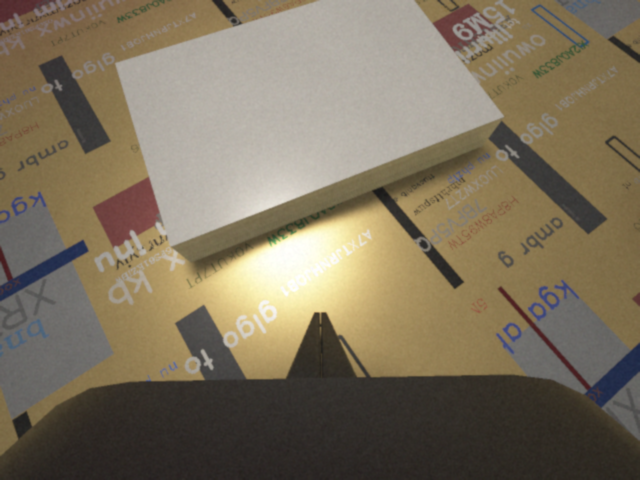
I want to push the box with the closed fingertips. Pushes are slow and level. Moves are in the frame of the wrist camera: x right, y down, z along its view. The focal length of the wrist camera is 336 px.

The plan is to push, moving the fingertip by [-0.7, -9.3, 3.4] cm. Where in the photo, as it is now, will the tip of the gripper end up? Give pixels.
[307, 137]

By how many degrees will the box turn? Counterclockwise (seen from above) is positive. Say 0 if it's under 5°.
0
